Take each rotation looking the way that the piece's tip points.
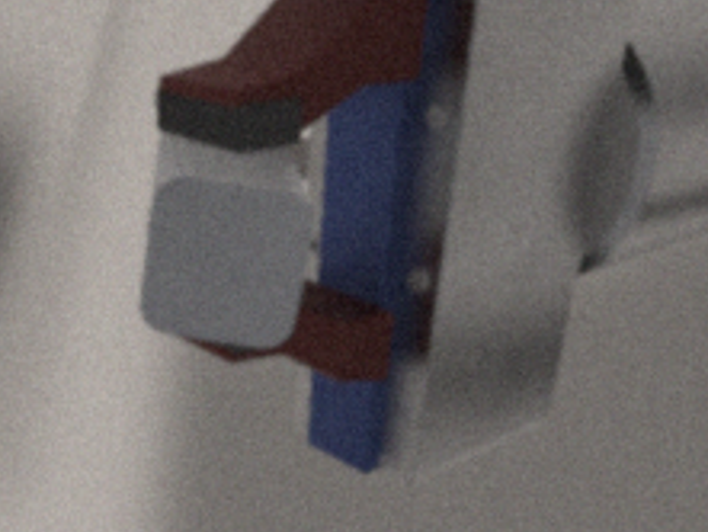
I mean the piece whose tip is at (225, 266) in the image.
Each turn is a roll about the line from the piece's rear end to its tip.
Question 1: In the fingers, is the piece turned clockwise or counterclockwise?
counterclockwise
